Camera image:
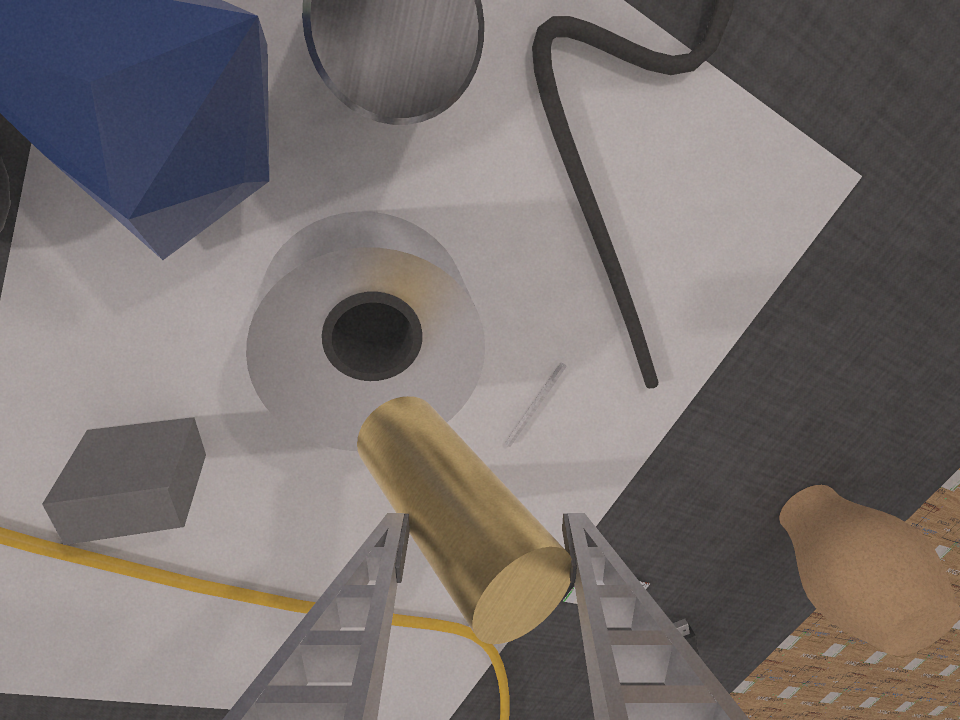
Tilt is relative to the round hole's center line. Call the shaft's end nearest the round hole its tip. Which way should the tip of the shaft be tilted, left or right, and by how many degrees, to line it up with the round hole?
Right, 19 degrees
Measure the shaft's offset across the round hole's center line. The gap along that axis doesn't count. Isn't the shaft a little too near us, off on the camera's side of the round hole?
No
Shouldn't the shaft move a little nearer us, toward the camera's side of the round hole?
Yes
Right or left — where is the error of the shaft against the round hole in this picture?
Right
